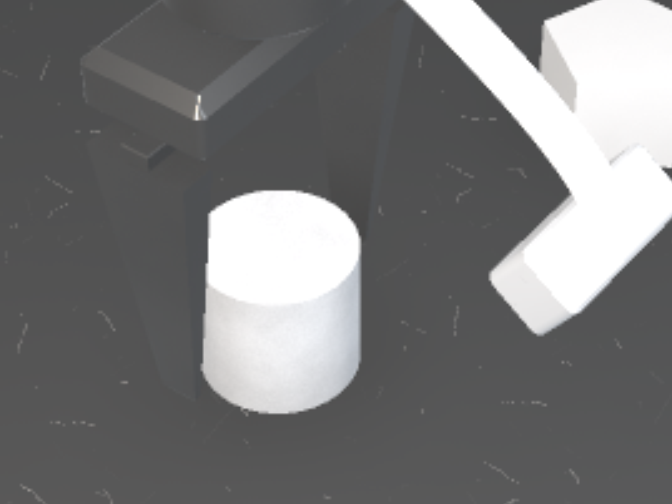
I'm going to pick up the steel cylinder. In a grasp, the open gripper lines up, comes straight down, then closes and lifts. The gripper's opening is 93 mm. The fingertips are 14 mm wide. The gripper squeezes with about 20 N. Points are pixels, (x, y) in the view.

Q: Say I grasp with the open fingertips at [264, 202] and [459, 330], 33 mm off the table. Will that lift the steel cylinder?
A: No.
